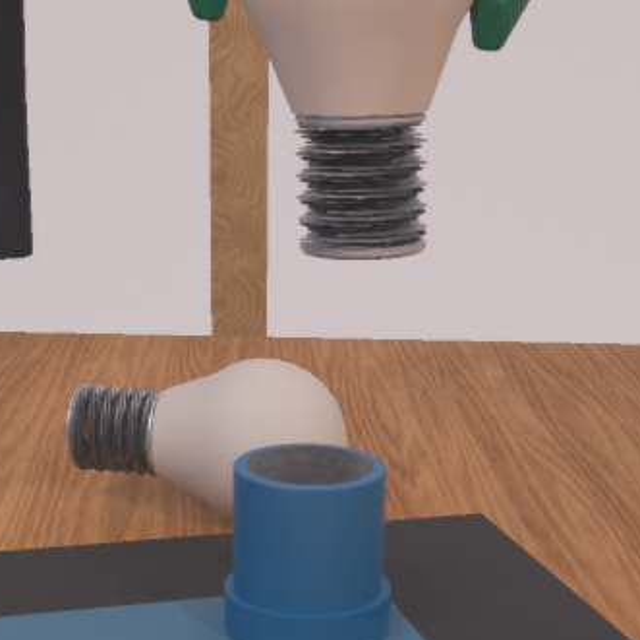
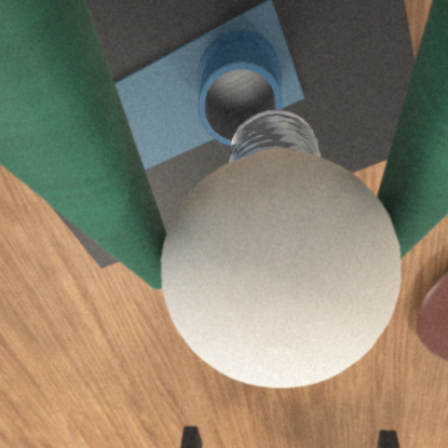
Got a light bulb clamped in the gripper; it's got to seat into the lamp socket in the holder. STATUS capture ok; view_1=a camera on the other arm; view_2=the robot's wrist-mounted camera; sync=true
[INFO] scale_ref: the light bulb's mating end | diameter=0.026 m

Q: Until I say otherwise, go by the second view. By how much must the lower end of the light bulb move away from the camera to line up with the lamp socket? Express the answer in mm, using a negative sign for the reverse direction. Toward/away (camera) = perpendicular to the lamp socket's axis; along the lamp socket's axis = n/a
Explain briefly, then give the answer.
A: The second view: leading end at (273, 150), lamp socket at (239, 107)
The first view: leading end at (363, 250), lamp socket at (310, 464)
Let g be the gap along the axis, d the offset away from the second view's camera, and s the offset to the right in the second view
s ≈ 9.7 mm
In the second view it looks 12.7 mm out along the axis: 0.35 g + 0.93 d - 0.07 s = 12.7
In the first view it looks 42.3 mm out along the axis: 0.95 g - 0.3 d = 42.3
Solving: g = 43.9 mm, d = -2.1 mm
So: 2.1
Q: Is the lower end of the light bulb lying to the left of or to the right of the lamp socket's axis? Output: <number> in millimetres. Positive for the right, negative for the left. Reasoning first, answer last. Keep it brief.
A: Leading end at (273, 150), lamp socket at (239, 107)
Gap along the axis ≈ 43.7 mm
Pushed straight in, it lands at (265, 97)
Its miss has a component of 26.4 px to the right
Scale that way ≈ 2.72 px/mm
Offset = 26.4 / 2.72 = 9.7 mm
So: 9.7
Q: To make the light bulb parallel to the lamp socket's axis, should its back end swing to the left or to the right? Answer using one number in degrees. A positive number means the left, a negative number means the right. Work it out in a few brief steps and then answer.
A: Leading end at (273, 150)
50 mm back along its center line: (275, 253)
If it were straight, that would be at (289, 253)
The difference has a component of 13.4 px to the left
At about 4.69 px/mm, that's 13.4 / 4.69 = 2.9 mm
Its back end leans asin(2.9 / 50) = 3° that way, so its leading end points to the right
So: -3
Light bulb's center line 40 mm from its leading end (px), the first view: (358, 32)
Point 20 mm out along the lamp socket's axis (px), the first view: (311, 369)
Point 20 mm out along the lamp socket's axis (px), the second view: (240, 128)
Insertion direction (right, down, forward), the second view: [0.05, -0.66, 0.75]
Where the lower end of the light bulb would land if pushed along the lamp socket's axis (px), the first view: (356, 463)
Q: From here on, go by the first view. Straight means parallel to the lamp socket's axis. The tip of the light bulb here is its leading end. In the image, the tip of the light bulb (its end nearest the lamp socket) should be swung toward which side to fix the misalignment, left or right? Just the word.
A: left
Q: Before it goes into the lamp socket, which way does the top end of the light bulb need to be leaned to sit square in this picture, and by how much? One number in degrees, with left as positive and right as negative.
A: -3°
